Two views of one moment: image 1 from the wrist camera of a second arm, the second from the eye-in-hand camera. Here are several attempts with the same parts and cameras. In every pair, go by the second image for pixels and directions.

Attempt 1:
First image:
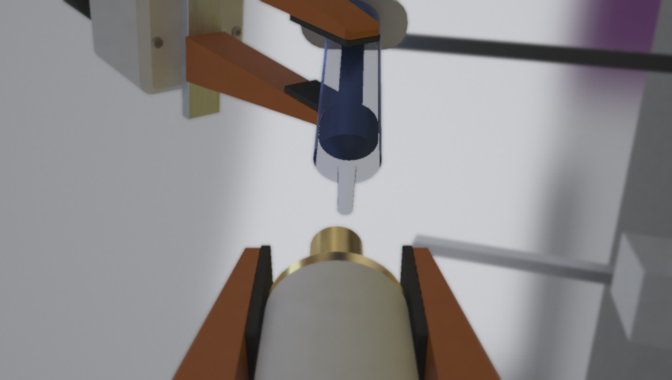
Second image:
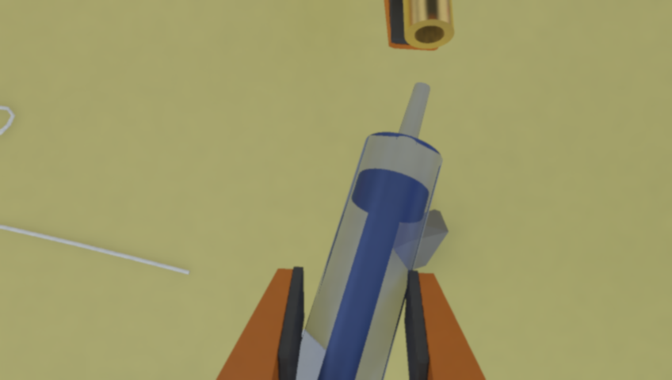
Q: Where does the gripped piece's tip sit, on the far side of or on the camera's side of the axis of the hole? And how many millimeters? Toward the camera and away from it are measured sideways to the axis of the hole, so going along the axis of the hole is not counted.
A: 1.7 mm to the far side
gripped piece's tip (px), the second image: (422, 86)
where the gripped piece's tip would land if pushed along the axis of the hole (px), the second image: (420, 39)

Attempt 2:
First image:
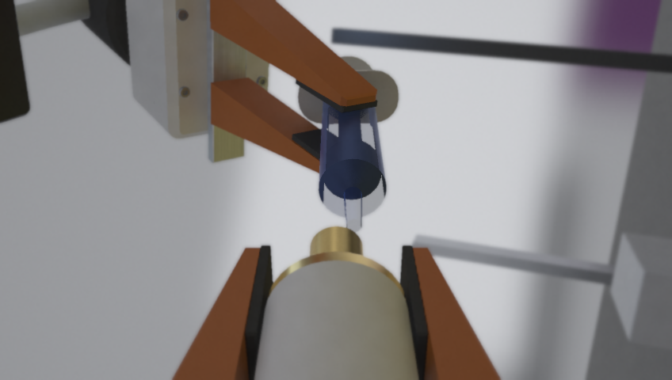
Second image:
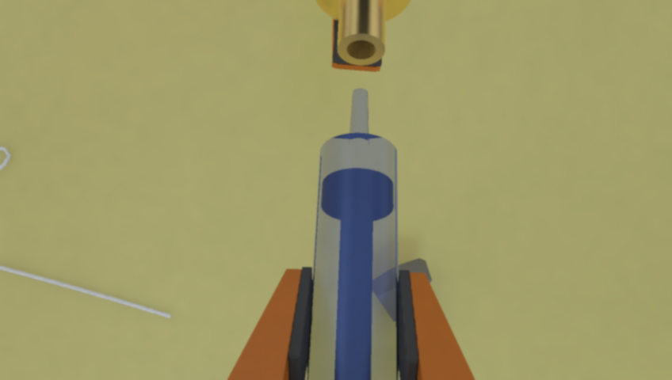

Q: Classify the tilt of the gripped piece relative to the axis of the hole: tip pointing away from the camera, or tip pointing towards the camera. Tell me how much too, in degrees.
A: 0 deg

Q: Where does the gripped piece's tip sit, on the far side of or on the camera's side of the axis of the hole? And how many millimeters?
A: 4.6 mm to the far side
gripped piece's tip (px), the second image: (360, 92)
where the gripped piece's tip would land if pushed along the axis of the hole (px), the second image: (361, 60)

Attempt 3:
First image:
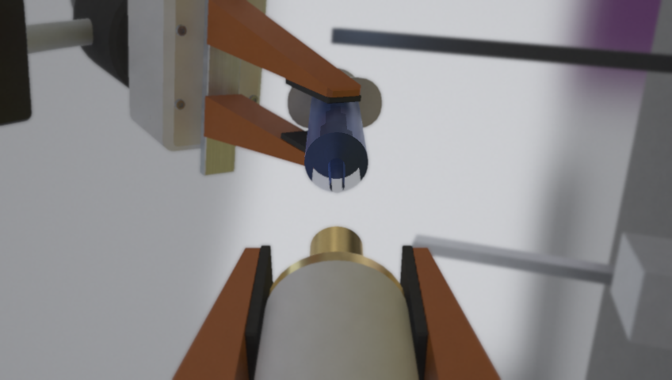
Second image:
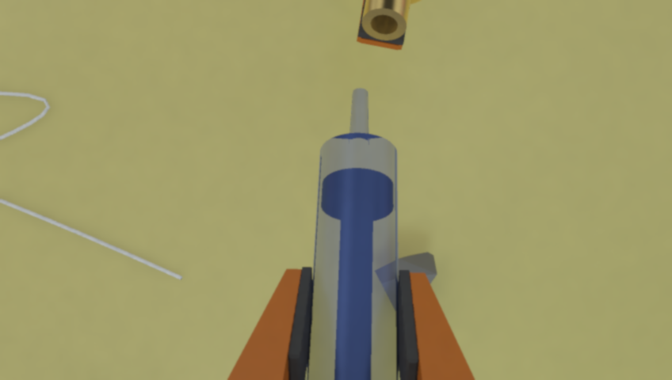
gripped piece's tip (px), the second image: (360, 92)
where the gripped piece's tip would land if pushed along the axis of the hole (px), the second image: (372, 23)

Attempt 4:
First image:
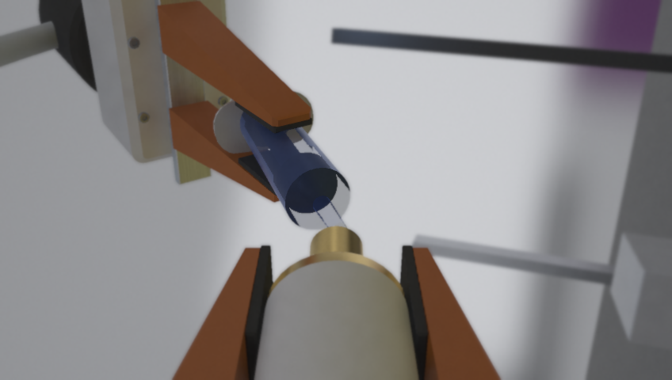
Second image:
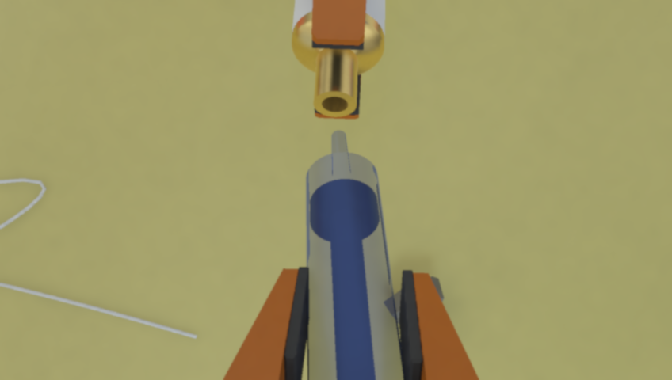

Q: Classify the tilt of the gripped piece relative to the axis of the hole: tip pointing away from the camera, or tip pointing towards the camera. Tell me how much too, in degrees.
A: 18 deg away

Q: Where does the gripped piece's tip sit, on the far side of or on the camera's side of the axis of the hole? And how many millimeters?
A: 0.8 mm to the far side
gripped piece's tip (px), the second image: (338, 135)
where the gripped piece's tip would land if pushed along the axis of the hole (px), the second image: (340, 106)
